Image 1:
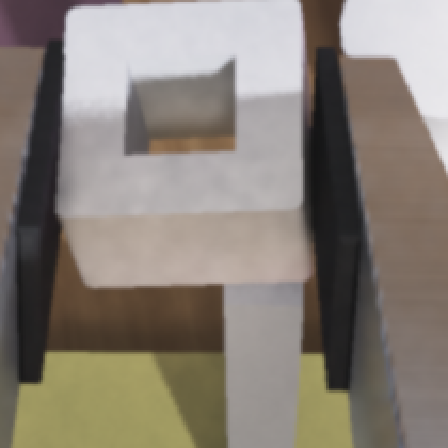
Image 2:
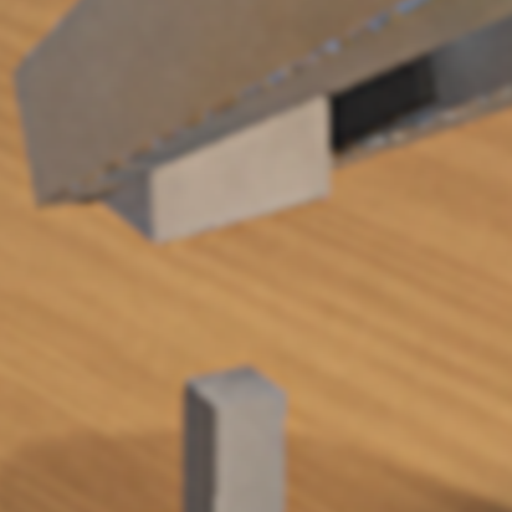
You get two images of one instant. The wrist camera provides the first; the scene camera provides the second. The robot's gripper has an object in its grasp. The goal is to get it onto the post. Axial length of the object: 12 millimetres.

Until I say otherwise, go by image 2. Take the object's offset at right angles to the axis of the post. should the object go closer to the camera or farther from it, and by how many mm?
farther from the camera, 4.1 mm

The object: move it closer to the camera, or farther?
Farther

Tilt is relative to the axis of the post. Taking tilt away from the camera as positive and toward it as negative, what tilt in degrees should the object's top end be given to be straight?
+3°

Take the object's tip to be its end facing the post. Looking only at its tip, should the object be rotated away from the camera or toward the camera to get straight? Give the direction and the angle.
Toward the camera, 3°

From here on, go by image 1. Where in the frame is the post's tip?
[263, 269]

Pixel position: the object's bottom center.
[199, 182]

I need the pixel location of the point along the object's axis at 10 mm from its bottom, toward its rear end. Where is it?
[183, 116]

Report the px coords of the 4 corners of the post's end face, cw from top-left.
[225, 233], [302, 234], [303, 305], [224, 305]

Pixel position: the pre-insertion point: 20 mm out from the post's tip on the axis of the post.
[265, 155]

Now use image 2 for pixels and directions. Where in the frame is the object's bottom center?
[199, 187]

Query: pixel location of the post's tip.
[234, 385]

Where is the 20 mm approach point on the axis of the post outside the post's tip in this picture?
[239, 164]

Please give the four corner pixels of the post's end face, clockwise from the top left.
[183, 379], [250, 364], [286, 392], [218, 408]

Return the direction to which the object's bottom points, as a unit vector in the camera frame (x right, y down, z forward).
[0.04, 0.97, 0.23]

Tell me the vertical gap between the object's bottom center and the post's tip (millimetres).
19.4 mm

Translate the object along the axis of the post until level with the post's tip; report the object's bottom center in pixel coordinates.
[194, 406]

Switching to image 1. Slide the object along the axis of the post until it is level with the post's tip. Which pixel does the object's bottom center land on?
[204, 291]
